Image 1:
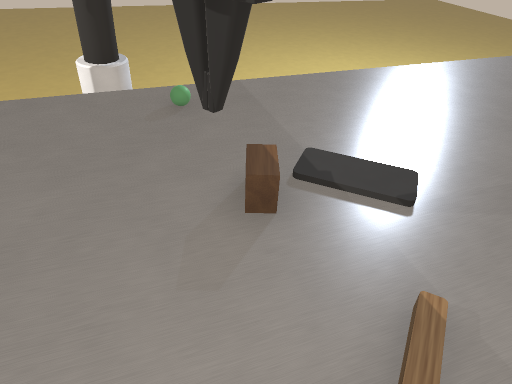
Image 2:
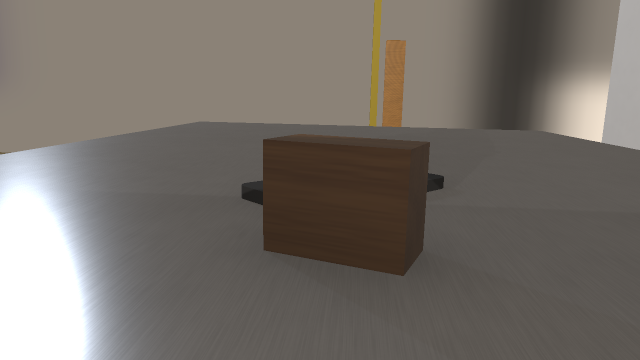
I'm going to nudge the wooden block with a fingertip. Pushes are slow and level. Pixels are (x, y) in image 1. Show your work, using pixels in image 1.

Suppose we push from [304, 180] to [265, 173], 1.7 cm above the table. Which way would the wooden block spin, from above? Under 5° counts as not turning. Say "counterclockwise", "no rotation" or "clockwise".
Center of mass: [261, 177]
Looking along the push, its line passes 1.8 cm right of the center of mass.
Pushing on the right turns it counterclockwise.
Answer: counterclockwise
